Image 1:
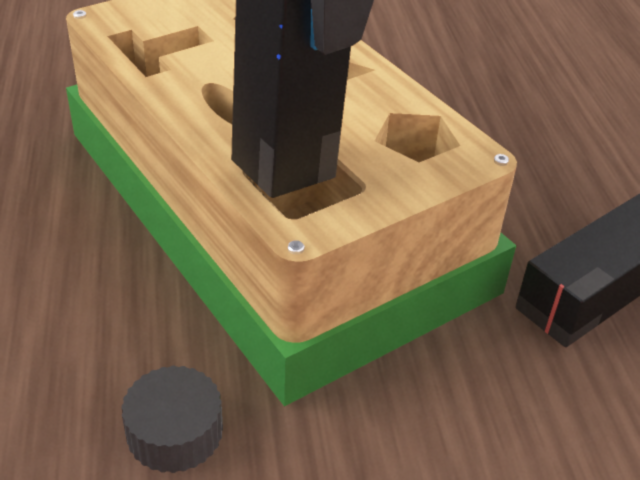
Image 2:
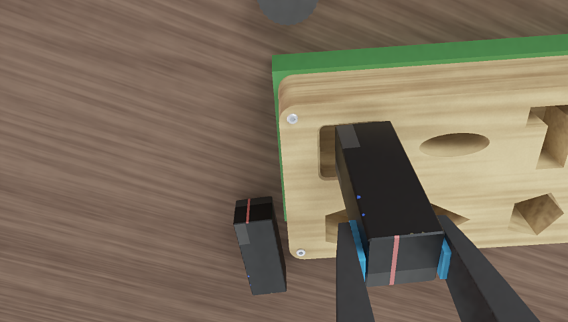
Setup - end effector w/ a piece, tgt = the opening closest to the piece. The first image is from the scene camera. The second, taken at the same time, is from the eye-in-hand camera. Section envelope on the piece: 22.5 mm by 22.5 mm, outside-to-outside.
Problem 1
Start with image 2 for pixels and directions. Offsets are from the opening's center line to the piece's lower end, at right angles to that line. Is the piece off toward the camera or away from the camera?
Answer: toward the camera
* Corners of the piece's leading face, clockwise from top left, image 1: (231, 160), (293, 142), (334, 177), (271, 198)
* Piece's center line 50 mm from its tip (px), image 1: (295, 4)
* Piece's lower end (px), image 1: (283, 169)
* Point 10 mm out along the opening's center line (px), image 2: (354, 165)
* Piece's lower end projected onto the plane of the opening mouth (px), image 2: (360, 142)
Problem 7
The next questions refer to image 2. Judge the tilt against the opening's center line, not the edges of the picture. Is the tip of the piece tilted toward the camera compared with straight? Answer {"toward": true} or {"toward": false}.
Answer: {"toward": true}
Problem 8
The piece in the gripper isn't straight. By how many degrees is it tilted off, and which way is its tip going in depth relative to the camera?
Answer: 5°, tip toward the camera
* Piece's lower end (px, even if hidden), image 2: (361, 145)
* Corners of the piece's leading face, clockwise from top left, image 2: (335, 126), (389, 120), (386, 163), (336, 168)
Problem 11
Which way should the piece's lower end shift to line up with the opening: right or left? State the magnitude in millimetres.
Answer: Left, 5 mm
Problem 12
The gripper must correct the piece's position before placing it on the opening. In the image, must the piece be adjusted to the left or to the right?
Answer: To the left
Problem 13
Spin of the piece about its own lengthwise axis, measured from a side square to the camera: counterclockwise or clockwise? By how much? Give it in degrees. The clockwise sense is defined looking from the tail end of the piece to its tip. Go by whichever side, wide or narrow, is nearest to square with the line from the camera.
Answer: Clockwise, 17 degrees
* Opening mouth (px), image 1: (303, 178)
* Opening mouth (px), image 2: (350, 152)
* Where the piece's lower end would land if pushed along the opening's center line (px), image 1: (283, 176)
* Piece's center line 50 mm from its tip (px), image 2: (394, 235)
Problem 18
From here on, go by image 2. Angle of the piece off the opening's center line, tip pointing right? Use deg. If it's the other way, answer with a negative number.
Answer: -1
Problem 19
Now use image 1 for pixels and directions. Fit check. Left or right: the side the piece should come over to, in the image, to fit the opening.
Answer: Right
